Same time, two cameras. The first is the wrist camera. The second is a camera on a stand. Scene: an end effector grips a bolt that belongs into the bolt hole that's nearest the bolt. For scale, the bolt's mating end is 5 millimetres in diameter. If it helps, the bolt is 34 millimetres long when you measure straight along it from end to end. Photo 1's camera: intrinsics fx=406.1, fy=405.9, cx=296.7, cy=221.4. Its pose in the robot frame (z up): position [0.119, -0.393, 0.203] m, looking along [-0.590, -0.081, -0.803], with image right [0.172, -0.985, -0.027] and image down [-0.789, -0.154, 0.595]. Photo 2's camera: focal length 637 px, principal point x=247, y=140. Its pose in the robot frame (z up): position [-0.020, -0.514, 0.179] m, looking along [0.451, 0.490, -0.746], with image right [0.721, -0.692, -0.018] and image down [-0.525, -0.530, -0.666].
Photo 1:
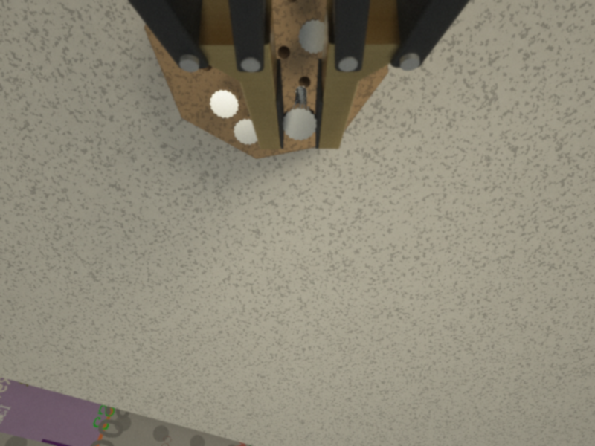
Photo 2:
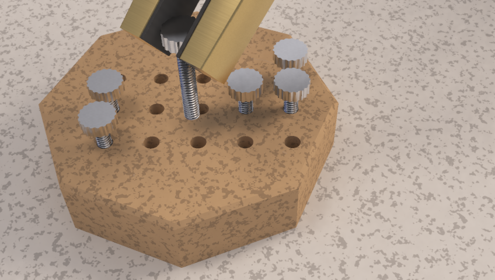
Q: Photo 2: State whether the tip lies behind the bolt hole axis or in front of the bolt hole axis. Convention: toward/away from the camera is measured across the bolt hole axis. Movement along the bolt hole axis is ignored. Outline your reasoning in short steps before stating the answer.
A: Photo 2: tip at x=192, y=115, bolt hole at x=198, y=142
Photo 1: tip at x=301, y=91, bolt hole at x=304, y=82
Let g be the gap along the axis, d the offset away from photo 2's camera, and s the offset to the right in photo 2
s ≈ -1.0 mm
In photo 2 it looks 8.7 mm out along the axis: 0.67 g + 0.74 d = 8.7
In photo 1 it looks 3.8 mm out along the axis: 0.3 g - 0.66 d - 0.68 s = 3.8
Solving: g = 12.1 mm, d = 0.8 mm
So: behind
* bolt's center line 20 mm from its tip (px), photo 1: x=300, y=109
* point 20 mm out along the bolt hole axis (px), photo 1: x=304, y=98
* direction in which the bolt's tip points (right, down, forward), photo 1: [0.03, -0.59, 0.80]
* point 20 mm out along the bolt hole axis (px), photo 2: x=193, y=98
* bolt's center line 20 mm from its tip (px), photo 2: x=186, y=67
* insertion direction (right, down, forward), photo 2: [0.02, 0.67, 0.75]
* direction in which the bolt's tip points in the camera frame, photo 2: [0.02, 0.67, 0.75]
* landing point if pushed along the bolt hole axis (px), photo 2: x=195, y=140
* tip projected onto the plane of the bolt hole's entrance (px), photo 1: x=301, y=82

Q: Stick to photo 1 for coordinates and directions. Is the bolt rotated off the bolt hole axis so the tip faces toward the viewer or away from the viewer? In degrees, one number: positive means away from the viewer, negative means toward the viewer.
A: 0
